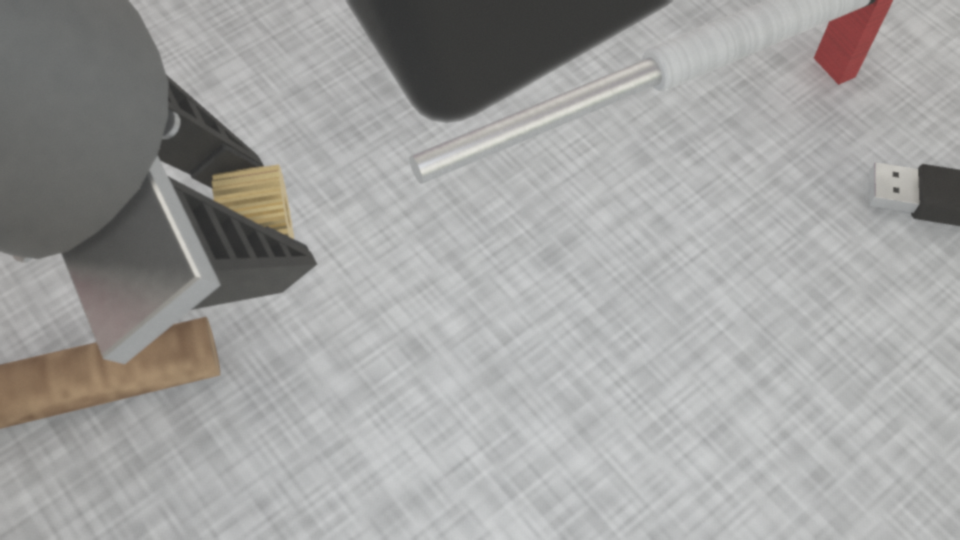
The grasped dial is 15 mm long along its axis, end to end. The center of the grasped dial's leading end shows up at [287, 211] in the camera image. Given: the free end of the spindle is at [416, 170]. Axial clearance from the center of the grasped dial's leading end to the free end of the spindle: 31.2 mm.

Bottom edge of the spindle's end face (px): [421, 184]
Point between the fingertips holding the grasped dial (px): [269, 222]
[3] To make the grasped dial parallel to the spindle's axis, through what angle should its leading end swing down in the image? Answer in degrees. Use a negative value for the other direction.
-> -14
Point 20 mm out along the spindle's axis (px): [338, 202]
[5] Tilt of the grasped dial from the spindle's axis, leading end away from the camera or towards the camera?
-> Towards
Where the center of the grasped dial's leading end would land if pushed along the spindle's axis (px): [408, 161]
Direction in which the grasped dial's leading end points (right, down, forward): [0.98, -0.17, 0.11]
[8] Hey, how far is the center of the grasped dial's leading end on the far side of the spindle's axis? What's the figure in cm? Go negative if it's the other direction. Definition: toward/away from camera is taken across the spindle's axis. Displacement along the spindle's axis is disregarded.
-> 0.33
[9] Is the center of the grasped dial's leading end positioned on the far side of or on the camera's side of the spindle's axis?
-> Far side
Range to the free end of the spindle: 25.1 cm
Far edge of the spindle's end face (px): [412, 171]
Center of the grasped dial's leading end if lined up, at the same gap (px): [293, 221]
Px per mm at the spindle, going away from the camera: 1.1
